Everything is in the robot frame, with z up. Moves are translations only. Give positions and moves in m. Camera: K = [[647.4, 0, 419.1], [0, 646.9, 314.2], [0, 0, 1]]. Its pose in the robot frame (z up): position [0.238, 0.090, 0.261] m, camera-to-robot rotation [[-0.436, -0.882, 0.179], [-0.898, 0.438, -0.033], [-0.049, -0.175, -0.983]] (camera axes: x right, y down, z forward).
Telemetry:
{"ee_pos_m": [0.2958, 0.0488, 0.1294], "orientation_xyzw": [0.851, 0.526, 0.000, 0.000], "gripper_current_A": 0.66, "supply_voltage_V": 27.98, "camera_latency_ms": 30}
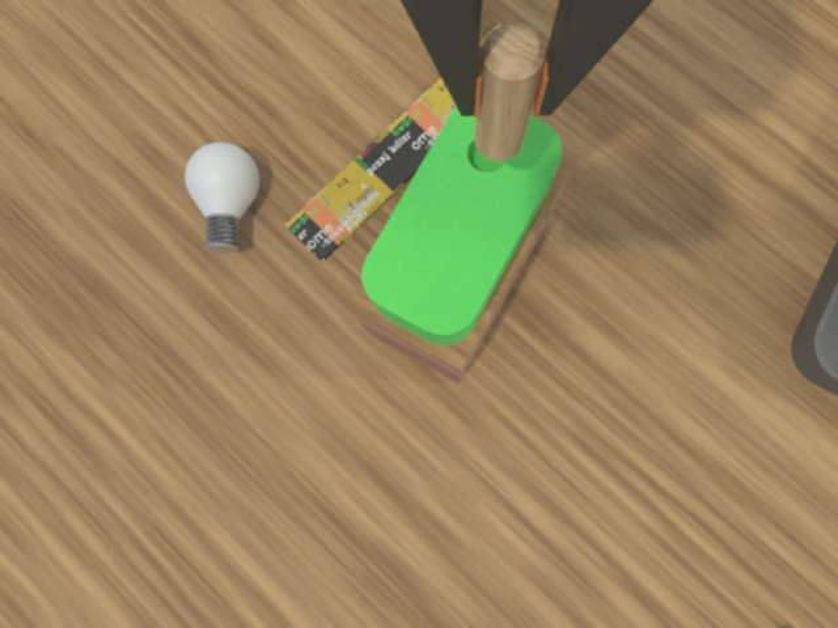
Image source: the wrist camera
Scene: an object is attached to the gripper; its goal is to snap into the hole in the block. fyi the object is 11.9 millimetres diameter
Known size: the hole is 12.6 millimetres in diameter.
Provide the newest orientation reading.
[0.851, 0.526, 0.000, 0.000]

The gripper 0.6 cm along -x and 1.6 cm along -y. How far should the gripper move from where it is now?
[-0.0060, -0.0160, 0.0000]

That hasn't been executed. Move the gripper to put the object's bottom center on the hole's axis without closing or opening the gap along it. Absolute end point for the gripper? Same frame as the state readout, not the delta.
[0.3089, 0.0427, 0.1294]
